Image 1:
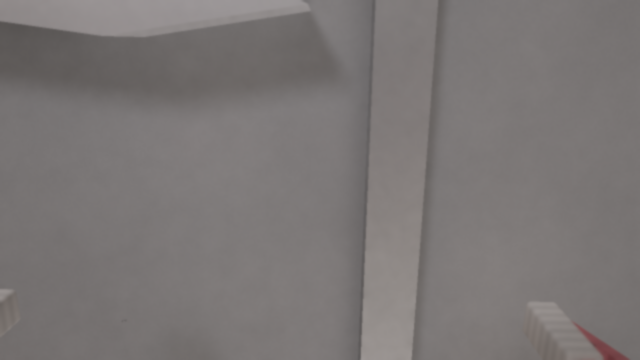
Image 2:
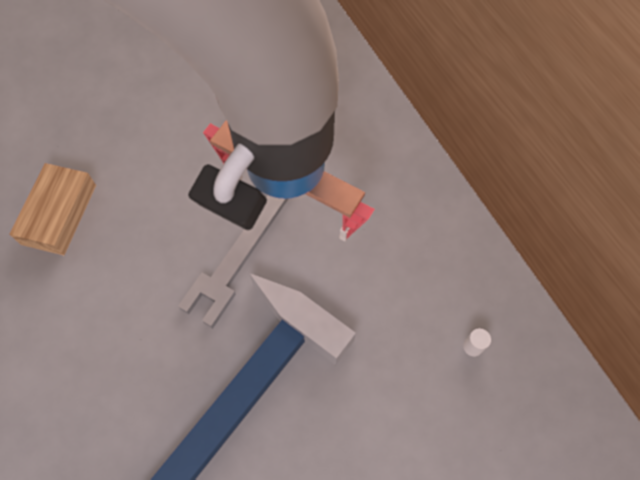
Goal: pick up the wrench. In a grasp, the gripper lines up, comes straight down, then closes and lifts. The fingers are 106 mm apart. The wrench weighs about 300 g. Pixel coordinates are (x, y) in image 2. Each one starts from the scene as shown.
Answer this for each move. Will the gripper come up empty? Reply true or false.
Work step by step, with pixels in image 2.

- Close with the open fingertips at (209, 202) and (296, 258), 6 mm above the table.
Way in: clear.
The fingers overlap it by 4 mm from their tips.
Width at the pads: 16 mm
Once gripped, the pads press on it about 5° from head-on.
Weight: about 300 g
Center of mass: (249, 239), 8 mm horizontally from the middle of where it's gripped
The pads can hold that.
Answer: false

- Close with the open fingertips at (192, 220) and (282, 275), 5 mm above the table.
Way in: clear.
The fingers overlap it by 4 mm from their tips.
Width at the pads: 16 mm
Once gripped, the pads press on it head-on.
Weight: about 300 g
Center of mass: (249, 239), 14 mm horizontally from the middle of where it's gripped
The pads can hold that.
Answer: false

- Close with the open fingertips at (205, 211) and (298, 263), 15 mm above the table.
Way in: clear.
Between the pads: nothing. They close 5 mm short of it.
Answer: true
